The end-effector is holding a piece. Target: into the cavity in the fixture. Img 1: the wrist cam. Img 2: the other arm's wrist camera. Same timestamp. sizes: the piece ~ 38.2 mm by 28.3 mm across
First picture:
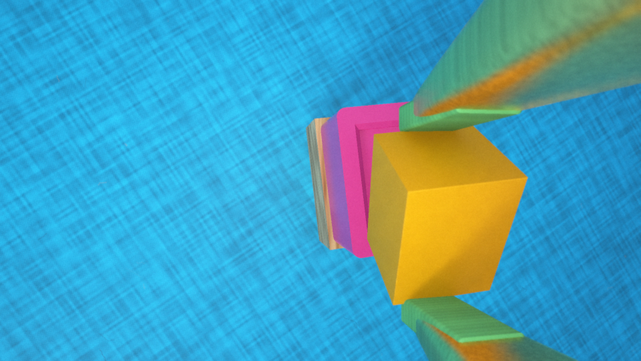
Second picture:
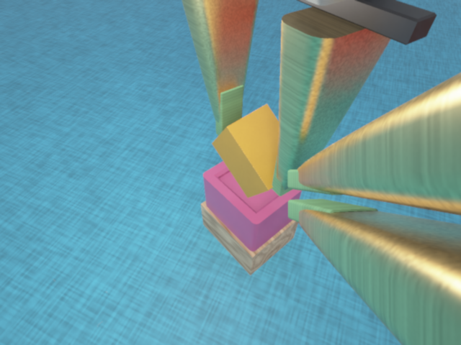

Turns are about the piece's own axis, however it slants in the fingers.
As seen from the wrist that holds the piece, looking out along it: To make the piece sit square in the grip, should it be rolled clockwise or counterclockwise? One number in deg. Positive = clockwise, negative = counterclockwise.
7
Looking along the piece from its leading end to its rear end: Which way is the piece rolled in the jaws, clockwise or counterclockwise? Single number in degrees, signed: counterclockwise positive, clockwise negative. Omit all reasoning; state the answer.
-7
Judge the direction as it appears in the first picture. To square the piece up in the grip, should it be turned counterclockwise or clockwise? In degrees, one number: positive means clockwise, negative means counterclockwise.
7
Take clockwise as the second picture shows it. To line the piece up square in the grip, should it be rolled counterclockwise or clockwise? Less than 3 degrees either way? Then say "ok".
Clockwise
